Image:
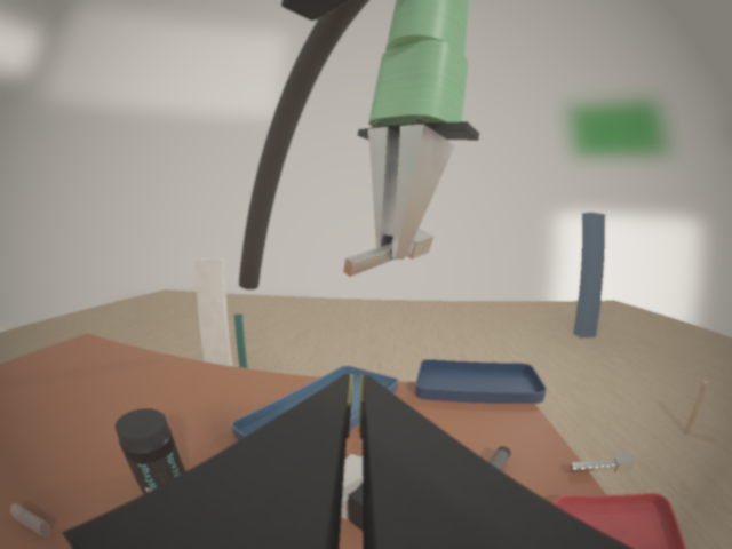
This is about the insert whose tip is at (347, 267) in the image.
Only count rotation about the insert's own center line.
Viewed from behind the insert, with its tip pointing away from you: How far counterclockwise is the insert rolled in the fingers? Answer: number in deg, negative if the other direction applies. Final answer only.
16

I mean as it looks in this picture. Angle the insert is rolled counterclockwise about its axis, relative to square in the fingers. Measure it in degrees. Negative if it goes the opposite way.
-16

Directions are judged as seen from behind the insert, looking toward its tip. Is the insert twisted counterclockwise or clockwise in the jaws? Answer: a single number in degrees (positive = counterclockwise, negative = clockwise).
16
